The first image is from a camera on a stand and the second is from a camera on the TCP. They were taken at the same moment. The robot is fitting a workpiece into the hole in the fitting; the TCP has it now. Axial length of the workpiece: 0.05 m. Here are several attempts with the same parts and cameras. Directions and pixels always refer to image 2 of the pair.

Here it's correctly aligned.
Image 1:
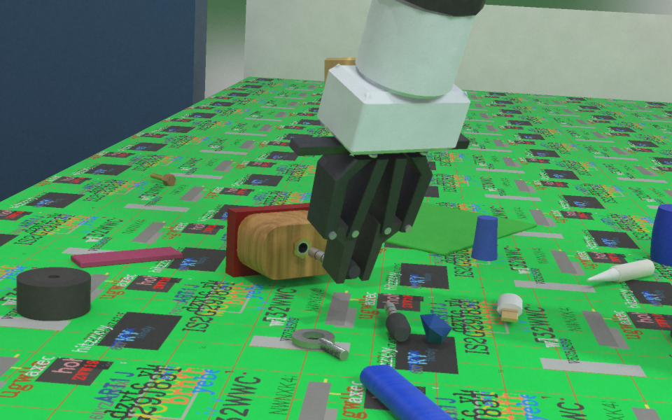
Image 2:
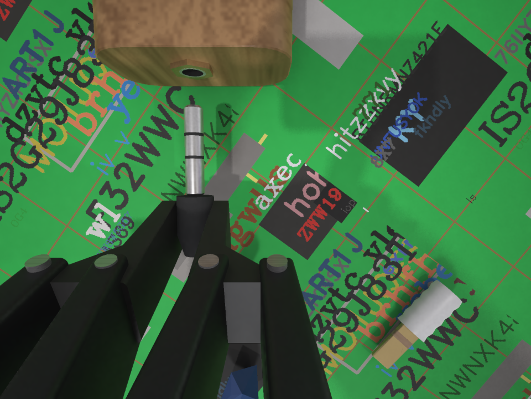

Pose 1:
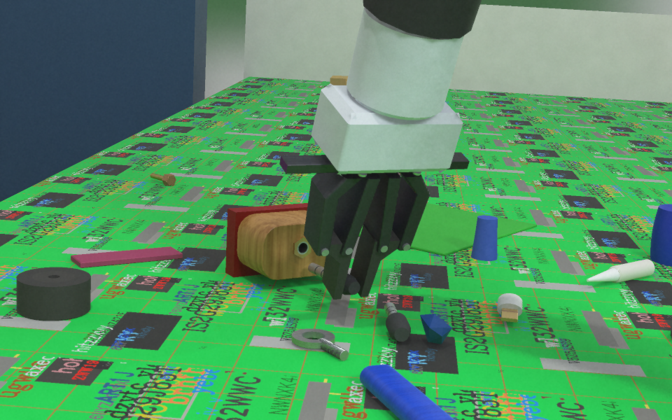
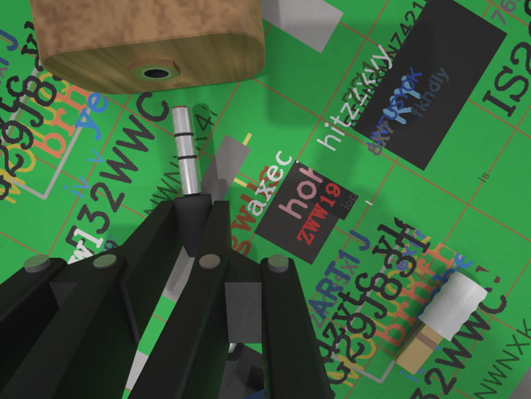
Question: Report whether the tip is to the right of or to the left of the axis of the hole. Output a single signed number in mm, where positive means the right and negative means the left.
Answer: 6
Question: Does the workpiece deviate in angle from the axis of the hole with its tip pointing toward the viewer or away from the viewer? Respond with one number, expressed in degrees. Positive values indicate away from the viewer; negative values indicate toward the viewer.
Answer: 0
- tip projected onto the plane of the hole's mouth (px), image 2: (177, 84)
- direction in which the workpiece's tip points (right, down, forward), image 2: [-0.12, -0.99, -0.08]

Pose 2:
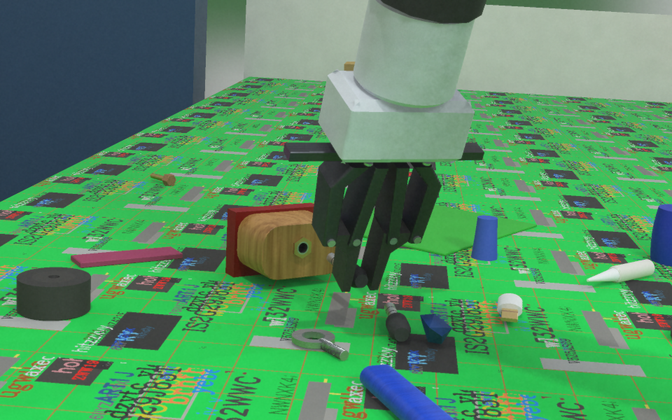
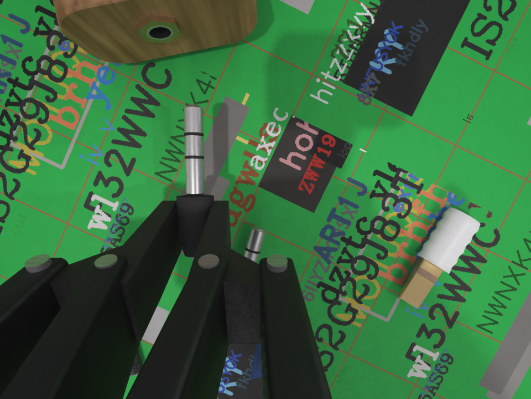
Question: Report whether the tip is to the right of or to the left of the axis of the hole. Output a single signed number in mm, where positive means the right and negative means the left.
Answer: 6
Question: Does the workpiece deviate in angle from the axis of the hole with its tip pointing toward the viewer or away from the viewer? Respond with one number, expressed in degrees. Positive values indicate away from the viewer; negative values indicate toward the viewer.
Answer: -4
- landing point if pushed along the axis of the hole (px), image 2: (178, 30)
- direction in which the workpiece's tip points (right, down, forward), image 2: [0.00, -1.00, -0.09]

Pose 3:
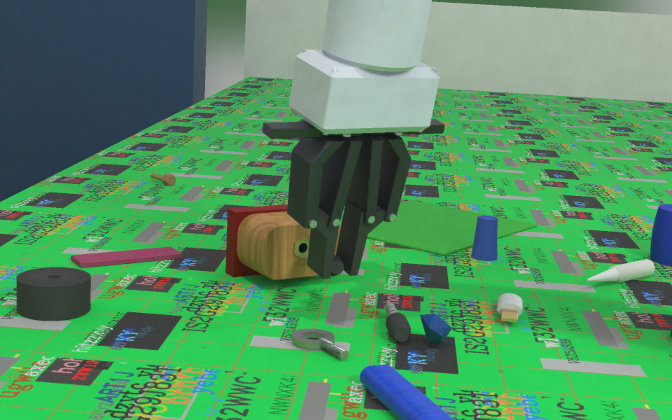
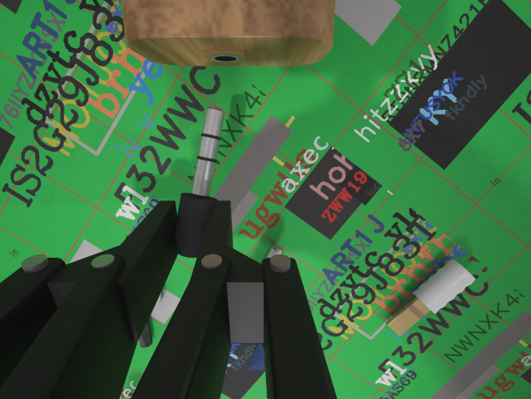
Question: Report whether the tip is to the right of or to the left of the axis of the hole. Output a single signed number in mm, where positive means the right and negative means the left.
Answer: -4
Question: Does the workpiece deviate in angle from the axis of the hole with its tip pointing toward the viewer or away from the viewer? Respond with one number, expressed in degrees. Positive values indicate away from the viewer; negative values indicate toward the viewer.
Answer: 6
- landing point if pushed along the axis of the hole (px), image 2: (214, 59)
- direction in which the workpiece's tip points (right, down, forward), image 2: [0.20, -0.97, -0.11]
